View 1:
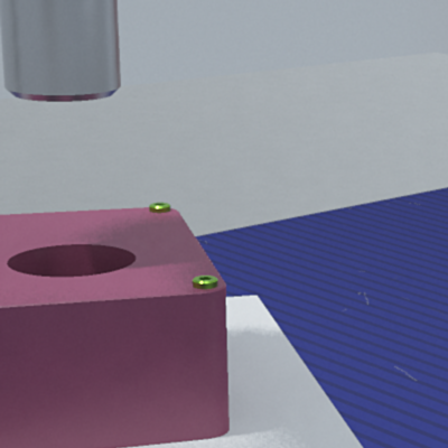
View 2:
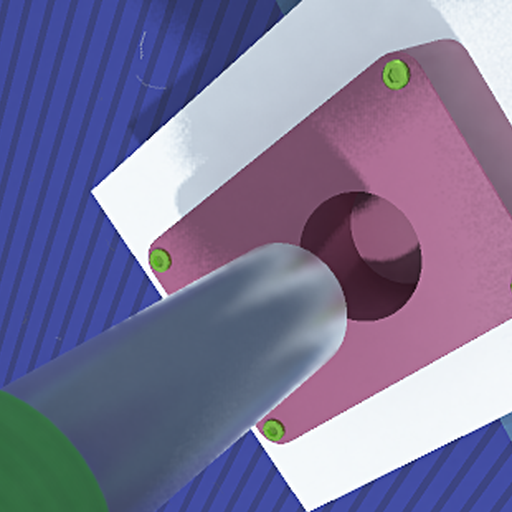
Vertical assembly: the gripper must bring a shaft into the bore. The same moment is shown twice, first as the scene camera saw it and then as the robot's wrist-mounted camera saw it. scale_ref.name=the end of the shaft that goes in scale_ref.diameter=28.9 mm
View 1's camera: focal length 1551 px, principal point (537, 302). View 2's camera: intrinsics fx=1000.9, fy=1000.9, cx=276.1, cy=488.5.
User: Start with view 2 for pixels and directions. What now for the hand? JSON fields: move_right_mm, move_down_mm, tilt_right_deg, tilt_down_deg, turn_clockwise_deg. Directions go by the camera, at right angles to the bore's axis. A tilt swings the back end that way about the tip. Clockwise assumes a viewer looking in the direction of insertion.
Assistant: {"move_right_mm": -0.7, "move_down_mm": 0.7, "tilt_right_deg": 0, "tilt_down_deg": 0, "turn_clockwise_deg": 0}
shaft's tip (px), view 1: (63, 93)
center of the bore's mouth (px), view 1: (72, 260)
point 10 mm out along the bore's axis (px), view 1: (70, 223)
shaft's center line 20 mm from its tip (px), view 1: (59, 15)
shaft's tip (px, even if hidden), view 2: (288, 307)
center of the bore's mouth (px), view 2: (359, 258)
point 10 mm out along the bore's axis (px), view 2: (344, 268)
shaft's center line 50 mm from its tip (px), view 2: (172, 388)
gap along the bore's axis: 45 mm
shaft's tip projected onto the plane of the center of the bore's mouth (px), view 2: (361, 256)
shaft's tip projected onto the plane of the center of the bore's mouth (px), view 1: (72, 261)
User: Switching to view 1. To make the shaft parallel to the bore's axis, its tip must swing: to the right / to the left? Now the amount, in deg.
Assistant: 0 degrees
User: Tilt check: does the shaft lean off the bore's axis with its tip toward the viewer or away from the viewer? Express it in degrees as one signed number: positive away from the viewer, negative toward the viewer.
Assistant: 0
